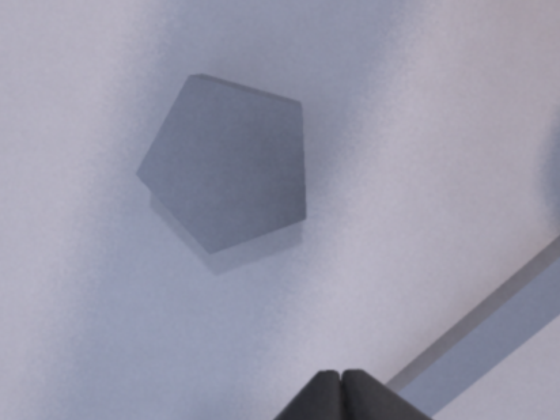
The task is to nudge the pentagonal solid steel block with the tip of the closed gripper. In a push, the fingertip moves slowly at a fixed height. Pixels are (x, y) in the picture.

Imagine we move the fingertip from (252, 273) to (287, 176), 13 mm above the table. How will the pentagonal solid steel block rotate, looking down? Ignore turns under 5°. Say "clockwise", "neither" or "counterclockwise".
counterclockwise
